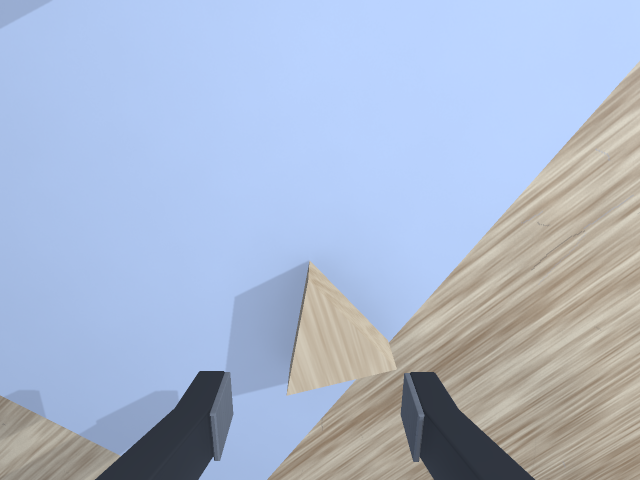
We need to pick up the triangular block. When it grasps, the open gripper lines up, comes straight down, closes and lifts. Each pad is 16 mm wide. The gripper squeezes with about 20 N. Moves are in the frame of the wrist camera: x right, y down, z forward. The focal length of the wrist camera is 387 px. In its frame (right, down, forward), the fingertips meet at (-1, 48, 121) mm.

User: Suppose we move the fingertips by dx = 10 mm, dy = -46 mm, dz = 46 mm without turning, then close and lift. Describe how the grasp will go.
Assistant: The fingers miss it, and close on air.

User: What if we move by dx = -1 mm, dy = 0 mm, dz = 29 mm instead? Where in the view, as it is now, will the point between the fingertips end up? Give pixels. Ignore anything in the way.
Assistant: (315, 363)

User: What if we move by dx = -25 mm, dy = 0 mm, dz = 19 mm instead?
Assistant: (247, 372)
